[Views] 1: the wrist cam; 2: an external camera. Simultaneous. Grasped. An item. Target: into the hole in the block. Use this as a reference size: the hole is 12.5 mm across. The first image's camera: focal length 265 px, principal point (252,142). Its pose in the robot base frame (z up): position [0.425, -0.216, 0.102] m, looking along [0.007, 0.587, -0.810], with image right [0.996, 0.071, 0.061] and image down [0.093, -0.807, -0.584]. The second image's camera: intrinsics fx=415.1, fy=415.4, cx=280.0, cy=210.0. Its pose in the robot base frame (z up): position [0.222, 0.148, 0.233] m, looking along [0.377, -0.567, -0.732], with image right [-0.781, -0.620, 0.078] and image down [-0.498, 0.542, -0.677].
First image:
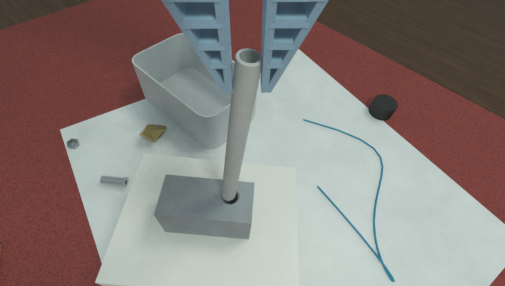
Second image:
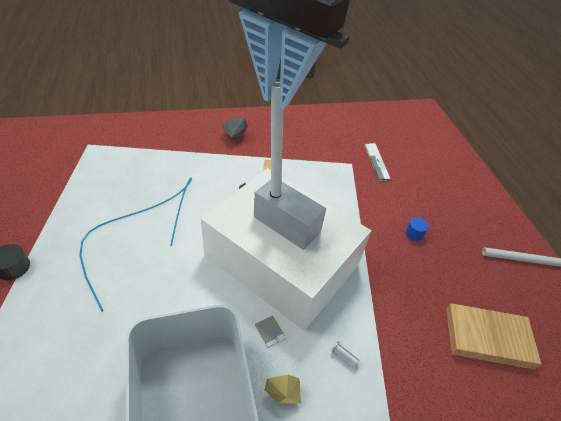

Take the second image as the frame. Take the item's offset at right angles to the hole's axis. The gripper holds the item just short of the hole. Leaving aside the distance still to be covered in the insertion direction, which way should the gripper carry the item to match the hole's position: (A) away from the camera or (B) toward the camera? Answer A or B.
A

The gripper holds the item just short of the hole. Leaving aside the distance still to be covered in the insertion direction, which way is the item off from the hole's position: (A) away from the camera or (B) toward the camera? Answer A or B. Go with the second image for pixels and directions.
B

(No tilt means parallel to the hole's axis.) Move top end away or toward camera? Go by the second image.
toward

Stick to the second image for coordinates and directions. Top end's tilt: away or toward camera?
away

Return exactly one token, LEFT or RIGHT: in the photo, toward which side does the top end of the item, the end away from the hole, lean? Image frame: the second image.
LEFT
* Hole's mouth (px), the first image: (230,196)
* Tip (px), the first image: (228,194)
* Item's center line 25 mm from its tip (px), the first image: (230,179)
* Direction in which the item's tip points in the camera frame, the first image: [-0.14, 0.58, 0.81]
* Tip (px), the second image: (276,193)
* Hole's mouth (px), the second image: (275,193)
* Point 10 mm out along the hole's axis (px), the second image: (276,187)
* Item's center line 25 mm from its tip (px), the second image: (276,176)
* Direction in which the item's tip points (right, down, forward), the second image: [-0.02, 0.71, 0.70]
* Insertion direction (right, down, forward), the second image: [-0.08, 0.68, 0.73]
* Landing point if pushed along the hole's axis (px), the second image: (276,194)
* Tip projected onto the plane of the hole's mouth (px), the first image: (228,195)

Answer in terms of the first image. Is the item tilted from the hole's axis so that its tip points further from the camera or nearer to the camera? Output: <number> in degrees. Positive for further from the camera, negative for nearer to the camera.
+1
